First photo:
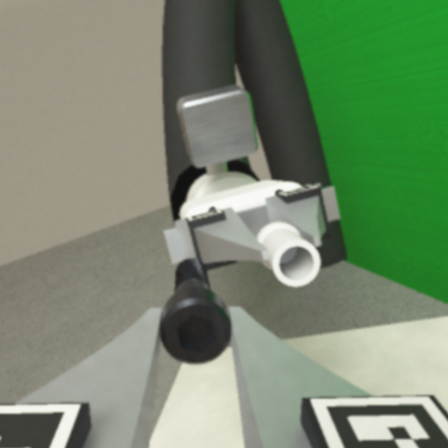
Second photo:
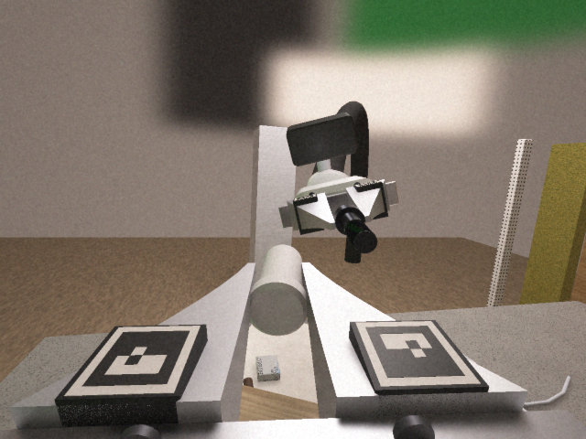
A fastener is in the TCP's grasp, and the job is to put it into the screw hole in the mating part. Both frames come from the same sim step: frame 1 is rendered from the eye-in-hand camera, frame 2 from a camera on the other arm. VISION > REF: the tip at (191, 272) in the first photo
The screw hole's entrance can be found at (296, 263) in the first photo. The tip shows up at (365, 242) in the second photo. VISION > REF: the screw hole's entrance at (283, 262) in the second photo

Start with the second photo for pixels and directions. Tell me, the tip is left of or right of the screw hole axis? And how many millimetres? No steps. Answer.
Right, 33.9 mm
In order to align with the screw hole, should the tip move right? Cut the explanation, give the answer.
No
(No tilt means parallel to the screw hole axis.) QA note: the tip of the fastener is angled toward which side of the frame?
Right
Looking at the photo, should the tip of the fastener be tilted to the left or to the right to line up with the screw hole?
To the left.
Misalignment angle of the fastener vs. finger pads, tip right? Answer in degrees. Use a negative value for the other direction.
2
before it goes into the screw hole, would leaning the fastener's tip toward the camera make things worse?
yes
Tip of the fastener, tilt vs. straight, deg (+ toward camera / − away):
3°
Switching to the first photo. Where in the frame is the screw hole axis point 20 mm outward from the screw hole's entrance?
(312, 279)
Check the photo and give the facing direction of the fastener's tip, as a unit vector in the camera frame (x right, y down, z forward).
[-0.06, -0.22, 0.97]
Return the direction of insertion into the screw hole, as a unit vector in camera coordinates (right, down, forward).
[-0.03, -0.17, 0.99]
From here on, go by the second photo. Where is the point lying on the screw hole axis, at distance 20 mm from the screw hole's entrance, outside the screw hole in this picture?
(285, 243)
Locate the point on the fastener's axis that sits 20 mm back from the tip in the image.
(356, 229)
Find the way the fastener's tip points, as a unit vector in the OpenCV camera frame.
[-0.01, 0.24, -0.97]
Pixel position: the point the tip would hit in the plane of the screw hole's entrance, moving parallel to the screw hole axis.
(368, 248)
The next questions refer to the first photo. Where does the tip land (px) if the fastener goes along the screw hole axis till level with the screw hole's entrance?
(191, 268)
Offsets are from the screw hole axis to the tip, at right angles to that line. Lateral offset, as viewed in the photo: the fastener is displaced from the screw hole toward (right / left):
Left
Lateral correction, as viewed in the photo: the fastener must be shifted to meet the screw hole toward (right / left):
Right
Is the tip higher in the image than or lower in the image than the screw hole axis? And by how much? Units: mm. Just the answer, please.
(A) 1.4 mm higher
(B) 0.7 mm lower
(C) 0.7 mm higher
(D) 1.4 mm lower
D
